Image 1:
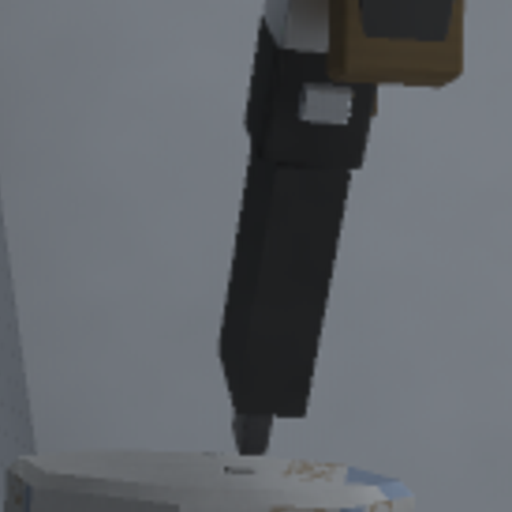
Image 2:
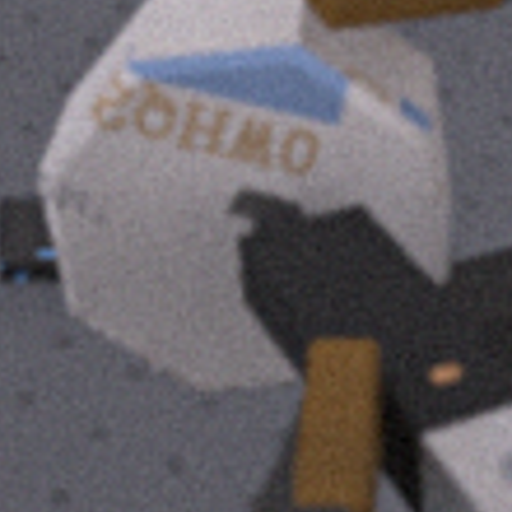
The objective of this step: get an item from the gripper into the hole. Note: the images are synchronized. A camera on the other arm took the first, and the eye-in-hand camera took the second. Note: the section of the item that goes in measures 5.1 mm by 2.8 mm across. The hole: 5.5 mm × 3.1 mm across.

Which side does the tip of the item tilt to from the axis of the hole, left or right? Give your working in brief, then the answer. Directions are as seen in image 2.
Tip at [274, 217]
30 mm back along its center line: [424, 398]
If it were straight, that would be at [237, 434]
The difference has a component of 179.2 px right
At about 13.34 px/mm, that's 179.2 / 13.34 = 13.4 mm
Its tail end leans asin(13.4 / 30) = 27° that way, so its tip points left
=> Left

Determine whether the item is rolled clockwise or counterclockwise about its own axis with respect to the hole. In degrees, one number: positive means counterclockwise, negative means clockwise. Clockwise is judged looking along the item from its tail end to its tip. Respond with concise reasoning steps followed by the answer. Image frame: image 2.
Across its tip, its midline runs from [248, 225] to [301, 210]
Matched to the hole, that would run from [248, 217] to [300, 218]
So it's rolled about 16° counterclockwise
=> +16

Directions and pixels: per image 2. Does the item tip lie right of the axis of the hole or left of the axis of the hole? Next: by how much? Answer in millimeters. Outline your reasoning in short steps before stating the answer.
Tip at [274, 217], hole at [259, 206]
Gap along the axis ≈ 2.8 mm
Pushed straight in, it lands at [277, 201]
Its miss has a component of 17.1 px right
Scale that way ≈ 11.12 px/mm
Offset = 17.1 / 11.12 = 1.5 mm
=> Right, 1.5 mm

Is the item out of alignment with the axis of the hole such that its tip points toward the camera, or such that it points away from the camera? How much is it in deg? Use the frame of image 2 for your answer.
Away, 7 degrees
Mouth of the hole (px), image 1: [238, 471]
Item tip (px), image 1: [249, 442]
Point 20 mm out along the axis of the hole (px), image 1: [249, 255]
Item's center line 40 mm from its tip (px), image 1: [322, 25]
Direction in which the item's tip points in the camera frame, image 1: [-0.13, 0.92, 0.37]
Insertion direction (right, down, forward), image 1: [-0.05, 0.99, -0.09]
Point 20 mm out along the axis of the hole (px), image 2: [234, 338]
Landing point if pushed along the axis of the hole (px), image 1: [247, 473]

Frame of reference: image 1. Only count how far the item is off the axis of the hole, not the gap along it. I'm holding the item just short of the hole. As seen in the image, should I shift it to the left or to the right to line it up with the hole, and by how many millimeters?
To the left, 0.9 mm

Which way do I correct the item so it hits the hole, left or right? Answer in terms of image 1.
left
